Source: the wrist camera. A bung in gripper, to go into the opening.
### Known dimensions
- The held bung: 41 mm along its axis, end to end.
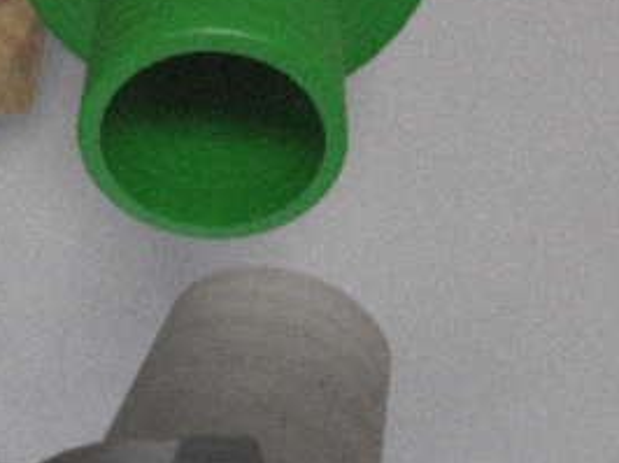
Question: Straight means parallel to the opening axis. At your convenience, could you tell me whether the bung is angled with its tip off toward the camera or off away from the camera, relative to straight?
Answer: Away
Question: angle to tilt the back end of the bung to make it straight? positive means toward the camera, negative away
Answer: -3°
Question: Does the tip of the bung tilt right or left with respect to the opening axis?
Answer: right
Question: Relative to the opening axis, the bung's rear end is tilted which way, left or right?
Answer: left
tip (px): (277, 350)
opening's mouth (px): (212, 145)
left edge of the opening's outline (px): (99, 143)
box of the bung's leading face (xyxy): [168, 265, 390, 425]
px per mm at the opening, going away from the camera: 6.5
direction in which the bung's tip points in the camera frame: [0.24, -0.68, 0.69]
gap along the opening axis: 31.4 mm
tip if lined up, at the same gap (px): (202, 346)
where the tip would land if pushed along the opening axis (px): (275, 148)
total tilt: 13°
